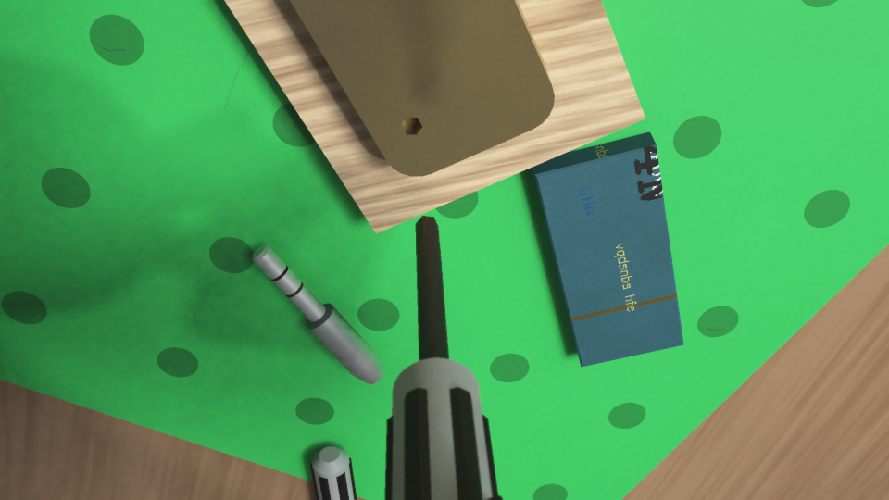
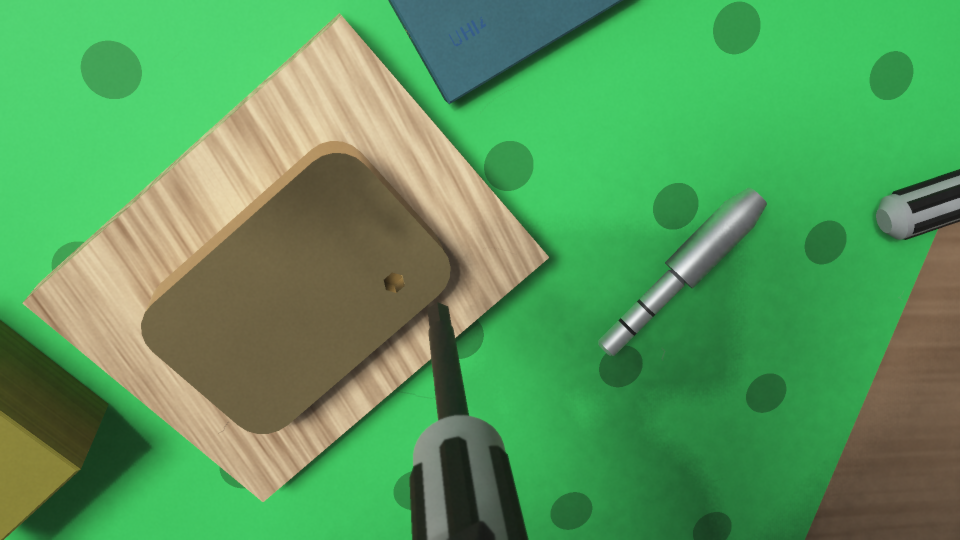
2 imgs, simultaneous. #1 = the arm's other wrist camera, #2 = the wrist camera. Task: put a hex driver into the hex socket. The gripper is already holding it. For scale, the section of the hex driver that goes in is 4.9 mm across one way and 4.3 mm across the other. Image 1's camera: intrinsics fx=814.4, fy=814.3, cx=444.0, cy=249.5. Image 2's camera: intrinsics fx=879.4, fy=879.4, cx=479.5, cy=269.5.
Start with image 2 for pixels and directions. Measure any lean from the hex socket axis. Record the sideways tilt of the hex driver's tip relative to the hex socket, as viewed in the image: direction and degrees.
Right, 5°
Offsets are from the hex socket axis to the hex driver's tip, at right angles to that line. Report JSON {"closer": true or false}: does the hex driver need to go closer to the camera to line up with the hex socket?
{"closer": false}
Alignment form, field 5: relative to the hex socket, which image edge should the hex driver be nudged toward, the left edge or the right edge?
Left edge
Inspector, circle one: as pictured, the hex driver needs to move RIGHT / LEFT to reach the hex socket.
Left
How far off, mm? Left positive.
-6.9 mm
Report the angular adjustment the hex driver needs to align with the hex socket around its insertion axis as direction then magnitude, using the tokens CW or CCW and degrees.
CCW 5
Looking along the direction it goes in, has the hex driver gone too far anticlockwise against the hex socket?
No
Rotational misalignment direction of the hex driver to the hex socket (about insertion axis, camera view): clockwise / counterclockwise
clockwise
